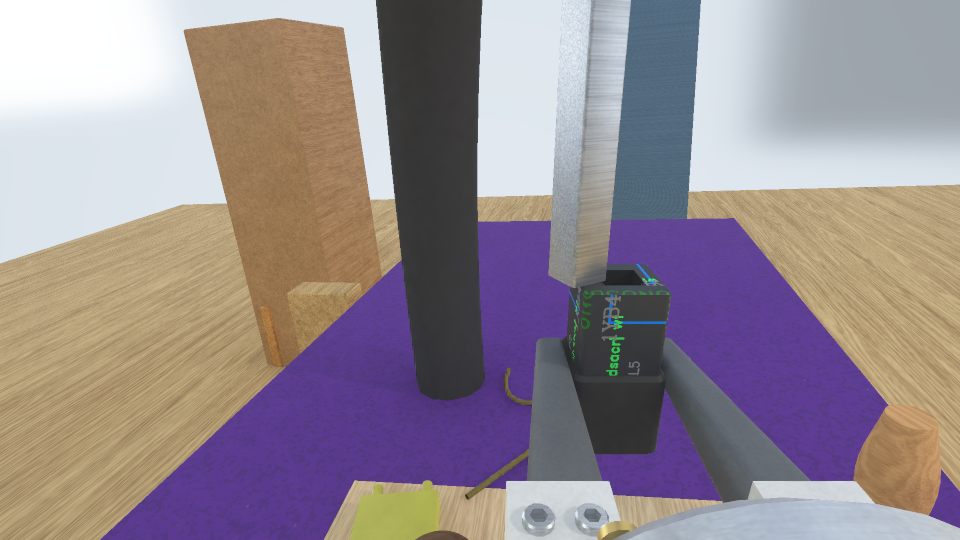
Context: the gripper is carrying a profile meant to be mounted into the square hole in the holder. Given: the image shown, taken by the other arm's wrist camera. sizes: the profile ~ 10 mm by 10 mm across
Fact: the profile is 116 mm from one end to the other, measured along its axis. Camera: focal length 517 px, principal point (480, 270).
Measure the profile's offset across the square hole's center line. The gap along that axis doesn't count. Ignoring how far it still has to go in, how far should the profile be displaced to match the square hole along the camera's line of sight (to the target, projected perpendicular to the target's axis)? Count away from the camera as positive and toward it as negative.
+3 mm
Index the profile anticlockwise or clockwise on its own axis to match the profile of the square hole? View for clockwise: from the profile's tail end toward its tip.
Clockwise
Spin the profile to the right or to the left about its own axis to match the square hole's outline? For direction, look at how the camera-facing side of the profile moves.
Left
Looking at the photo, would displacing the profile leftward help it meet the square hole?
No
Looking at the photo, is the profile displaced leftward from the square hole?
Yes
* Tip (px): (576, 277)
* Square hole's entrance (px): (618, 277)
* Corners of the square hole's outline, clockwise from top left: (592, 269), (633, 269), (646, 285), (601, 285)
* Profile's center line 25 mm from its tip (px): (584, 172)
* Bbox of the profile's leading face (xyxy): [547, 267, 606, 288]
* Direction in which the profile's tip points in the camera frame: [0.00, 0.94, 0.35]
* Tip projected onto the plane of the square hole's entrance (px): (576, 278)
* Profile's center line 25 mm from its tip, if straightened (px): (584, 172)
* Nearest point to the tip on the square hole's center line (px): (618, 276)
